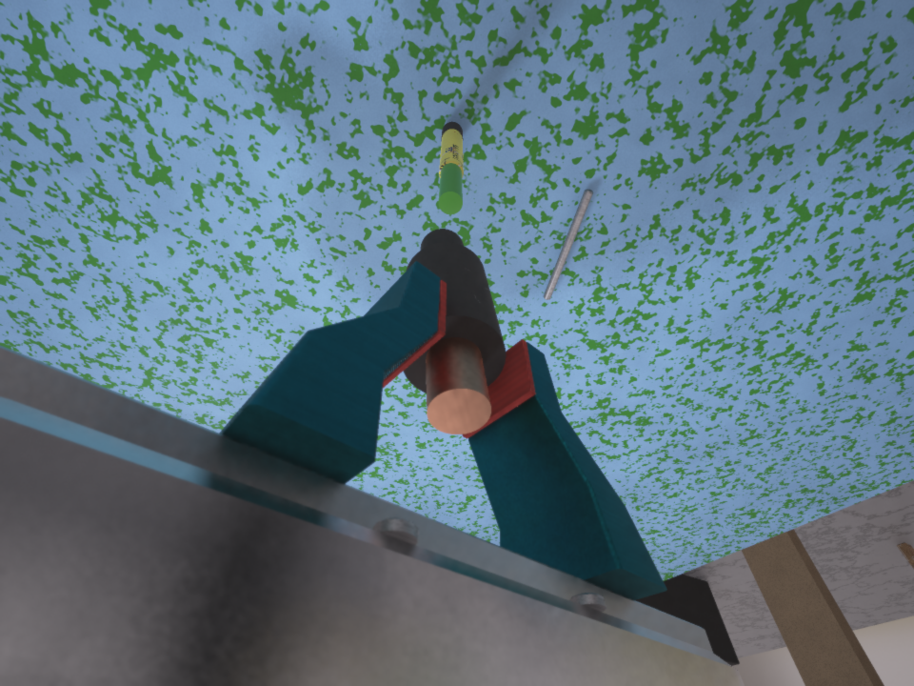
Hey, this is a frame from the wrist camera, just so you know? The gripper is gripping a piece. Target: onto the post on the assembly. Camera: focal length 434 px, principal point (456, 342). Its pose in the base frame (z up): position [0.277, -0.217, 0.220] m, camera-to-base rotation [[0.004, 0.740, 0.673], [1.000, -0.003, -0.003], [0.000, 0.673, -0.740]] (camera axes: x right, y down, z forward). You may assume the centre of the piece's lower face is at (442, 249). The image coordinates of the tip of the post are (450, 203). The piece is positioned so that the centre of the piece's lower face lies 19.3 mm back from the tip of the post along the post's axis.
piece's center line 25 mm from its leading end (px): (446, 287)
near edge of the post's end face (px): (451, 191)
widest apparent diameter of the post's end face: 24 px
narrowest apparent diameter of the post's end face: 23 px
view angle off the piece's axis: 24 degrees
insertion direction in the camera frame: [0.00, -0.67, 0.74]
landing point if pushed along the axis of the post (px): (443, 221)

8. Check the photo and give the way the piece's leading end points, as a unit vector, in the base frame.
[0.10, -0.07, -0.99]

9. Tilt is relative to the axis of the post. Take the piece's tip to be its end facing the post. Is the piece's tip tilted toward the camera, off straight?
No.

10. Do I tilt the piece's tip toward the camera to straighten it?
Yes.

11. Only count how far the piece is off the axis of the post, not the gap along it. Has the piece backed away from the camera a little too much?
Yes

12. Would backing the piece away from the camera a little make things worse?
Yes

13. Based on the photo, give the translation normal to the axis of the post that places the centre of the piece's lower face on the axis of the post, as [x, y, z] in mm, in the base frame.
[-6.6, 2.6, 0.0]

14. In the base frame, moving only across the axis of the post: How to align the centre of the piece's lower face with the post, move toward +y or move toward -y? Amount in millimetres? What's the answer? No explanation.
3 mm +y

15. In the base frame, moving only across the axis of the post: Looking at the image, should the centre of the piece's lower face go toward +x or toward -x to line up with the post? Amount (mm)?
7 mm -x

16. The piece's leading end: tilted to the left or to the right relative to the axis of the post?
left

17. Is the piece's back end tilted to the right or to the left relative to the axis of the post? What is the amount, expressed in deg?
4 degrees right

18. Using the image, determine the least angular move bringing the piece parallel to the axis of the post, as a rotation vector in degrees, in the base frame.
[4, 6, 0]
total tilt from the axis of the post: 7 degrees
